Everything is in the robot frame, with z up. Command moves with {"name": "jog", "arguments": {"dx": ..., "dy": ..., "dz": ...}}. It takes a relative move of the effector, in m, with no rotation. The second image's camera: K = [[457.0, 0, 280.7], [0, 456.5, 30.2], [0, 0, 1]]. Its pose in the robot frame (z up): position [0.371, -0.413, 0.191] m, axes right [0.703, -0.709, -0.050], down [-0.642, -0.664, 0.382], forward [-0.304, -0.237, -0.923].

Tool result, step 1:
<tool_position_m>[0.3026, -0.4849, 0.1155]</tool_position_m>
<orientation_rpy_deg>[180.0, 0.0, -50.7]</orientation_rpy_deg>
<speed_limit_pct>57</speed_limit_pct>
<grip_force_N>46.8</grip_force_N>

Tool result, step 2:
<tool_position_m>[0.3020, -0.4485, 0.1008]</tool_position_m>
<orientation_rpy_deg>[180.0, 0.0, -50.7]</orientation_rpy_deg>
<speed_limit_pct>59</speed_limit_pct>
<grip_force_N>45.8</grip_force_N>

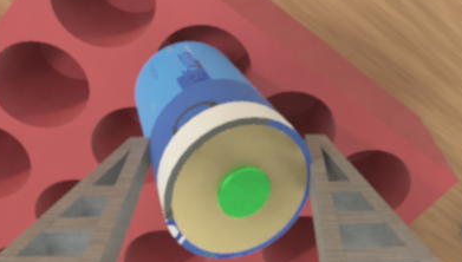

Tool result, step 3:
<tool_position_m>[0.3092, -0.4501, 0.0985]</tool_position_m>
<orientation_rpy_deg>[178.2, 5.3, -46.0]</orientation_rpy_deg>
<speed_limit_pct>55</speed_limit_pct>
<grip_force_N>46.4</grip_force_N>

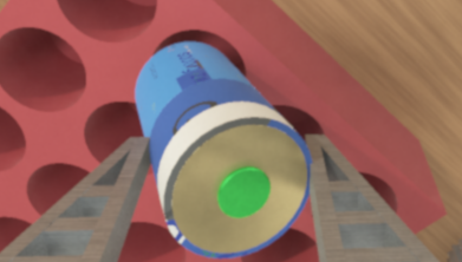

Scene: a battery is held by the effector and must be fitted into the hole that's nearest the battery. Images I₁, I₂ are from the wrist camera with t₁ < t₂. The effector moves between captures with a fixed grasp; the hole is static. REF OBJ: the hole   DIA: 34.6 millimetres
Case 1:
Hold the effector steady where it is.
{"name": "jog", "arguments": {"dx": 0.0000, "dy": 0.0000, "dz": 0.0000}}
